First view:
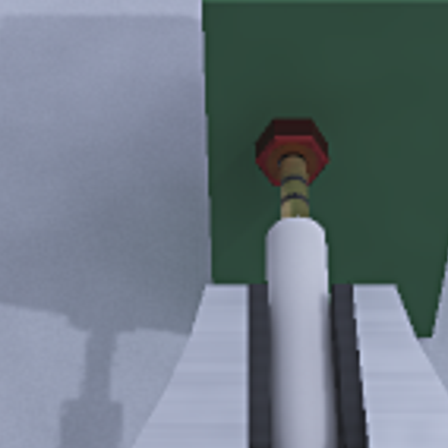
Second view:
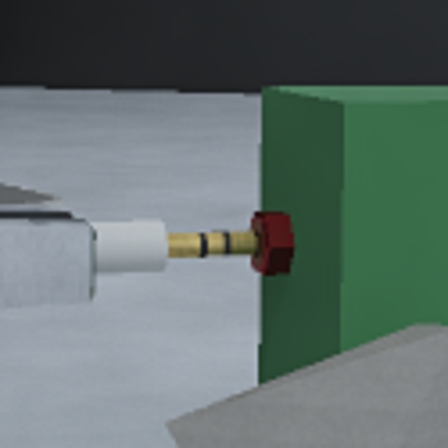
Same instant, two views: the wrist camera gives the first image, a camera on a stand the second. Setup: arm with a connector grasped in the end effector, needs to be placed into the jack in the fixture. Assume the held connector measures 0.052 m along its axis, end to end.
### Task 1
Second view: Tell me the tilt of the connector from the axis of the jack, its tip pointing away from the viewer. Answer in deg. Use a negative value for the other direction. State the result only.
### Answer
0

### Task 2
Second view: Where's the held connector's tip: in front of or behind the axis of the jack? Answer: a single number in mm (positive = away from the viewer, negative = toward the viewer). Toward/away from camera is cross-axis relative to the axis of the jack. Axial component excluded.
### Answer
-0.1
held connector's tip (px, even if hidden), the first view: (292, 163)
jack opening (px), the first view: (292, 163)
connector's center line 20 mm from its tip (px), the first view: (297, 273)
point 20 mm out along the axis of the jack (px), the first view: (296, 273)
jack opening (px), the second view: (256, 243)
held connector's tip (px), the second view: (256, 243)
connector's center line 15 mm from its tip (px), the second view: (154, 246)
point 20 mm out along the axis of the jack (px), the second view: (120, 248)
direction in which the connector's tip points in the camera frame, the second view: [0.95, -0.07, 0.29]
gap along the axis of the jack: 0.2 mm
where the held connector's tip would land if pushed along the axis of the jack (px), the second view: (257, 243)
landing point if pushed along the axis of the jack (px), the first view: (292, 163)
